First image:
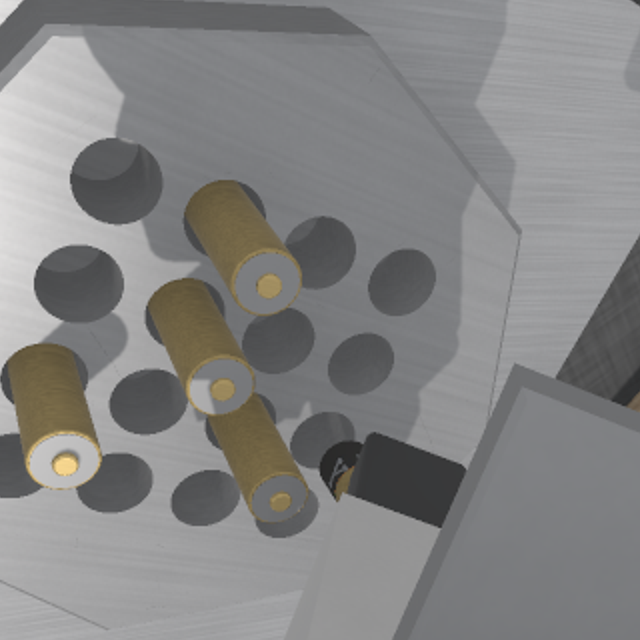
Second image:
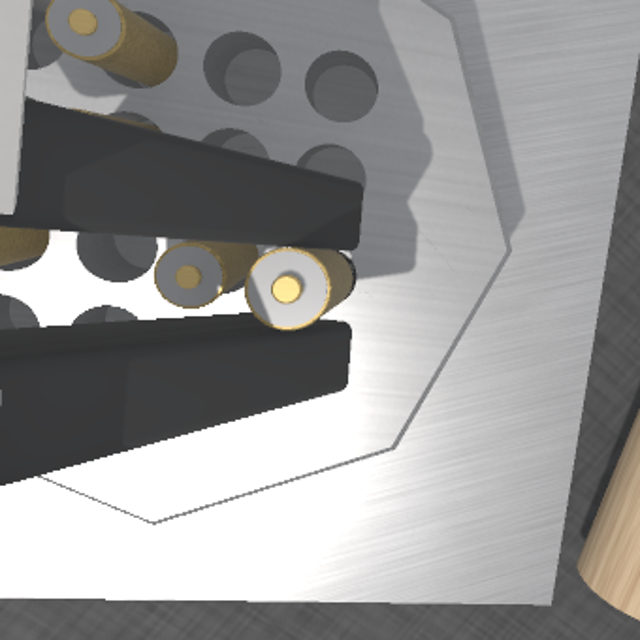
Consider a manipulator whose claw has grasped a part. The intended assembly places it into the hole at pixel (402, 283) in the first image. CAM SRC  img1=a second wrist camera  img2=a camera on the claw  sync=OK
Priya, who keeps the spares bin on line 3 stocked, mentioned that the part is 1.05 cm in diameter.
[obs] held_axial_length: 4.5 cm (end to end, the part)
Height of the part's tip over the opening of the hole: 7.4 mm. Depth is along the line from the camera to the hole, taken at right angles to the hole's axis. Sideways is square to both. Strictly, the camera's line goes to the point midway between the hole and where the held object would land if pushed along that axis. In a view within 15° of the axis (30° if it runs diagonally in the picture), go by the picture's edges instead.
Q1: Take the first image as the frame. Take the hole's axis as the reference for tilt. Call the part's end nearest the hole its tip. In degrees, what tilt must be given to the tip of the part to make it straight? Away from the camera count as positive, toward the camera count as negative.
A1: -6°
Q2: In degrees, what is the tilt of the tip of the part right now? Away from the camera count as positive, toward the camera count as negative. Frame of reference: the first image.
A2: +6°
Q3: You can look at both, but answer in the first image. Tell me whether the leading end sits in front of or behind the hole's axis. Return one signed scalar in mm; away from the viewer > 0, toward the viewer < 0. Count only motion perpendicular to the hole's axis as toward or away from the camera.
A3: 20
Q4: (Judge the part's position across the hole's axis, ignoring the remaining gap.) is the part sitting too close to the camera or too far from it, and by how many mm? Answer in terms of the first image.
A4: too far from the camera, 20 mm
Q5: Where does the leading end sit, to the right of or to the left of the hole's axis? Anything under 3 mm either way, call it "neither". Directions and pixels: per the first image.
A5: left
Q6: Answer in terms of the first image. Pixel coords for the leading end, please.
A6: (344, 463)
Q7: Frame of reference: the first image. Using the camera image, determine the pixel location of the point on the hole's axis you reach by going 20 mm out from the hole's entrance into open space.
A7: (448, 333)
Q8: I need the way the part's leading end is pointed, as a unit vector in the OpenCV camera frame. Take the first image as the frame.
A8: [-0.41, -0.46, 0.79]
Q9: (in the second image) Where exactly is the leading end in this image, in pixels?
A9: (327, 276)
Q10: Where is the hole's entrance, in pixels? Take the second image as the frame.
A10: (341, 86)
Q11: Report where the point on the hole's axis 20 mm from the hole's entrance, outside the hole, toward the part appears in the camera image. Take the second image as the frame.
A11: (336, 72)
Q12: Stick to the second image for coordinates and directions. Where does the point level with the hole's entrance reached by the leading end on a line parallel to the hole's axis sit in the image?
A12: (329, 271)
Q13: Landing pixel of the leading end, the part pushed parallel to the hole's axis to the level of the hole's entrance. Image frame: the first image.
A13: (331, 442)
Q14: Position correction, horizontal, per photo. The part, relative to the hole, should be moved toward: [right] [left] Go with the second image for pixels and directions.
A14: Right
